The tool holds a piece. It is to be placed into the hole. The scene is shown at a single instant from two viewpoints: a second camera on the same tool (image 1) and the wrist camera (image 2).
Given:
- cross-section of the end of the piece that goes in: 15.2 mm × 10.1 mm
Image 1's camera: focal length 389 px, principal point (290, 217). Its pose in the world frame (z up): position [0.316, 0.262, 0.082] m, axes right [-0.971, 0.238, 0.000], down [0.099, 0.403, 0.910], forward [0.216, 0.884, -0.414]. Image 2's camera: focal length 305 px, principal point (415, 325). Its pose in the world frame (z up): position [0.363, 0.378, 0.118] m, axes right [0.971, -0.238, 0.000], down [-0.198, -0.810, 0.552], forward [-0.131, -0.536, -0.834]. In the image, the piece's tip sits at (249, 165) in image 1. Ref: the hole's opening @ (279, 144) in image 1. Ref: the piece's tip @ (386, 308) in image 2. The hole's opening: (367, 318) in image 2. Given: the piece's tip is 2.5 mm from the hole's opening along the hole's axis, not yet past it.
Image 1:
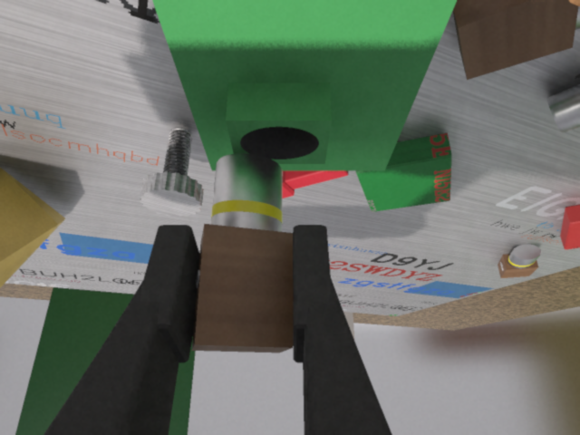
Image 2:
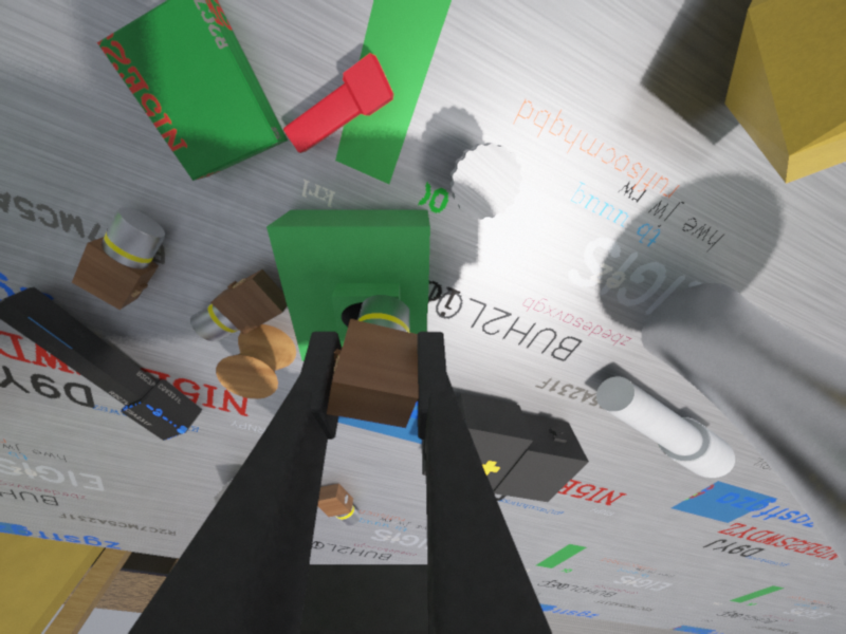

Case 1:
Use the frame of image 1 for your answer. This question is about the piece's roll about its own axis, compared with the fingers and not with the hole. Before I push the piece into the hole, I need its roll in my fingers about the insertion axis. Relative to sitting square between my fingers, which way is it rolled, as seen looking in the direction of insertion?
Clockwise
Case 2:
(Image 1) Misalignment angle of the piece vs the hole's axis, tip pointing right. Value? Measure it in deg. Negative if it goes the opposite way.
0
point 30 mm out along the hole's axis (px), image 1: (277, 277)
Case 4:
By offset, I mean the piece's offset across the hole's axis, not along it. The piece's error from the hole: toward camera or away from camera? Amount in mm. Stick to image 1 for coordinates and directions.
Away from camera, 5.5 mm.
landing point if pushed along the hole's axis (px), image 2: (387, 304)
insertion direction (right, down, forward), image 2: [0.00, -0.55, 0.83]
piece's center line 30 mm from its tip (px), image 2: (376, 373)
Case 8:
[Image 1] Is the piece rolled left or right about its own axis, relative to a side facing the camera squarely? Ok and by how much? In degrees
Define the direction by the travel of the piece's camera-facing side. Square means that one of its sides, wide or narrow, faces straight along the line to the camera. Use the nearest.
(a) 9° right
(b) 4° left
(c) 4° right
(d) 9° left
a
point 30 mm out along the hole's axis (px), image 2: (351, 382)
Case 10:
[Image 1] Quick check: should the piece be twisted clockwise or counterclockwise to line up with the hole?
counterclockwise
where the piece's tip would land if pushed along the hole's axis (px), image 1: (250, 156)
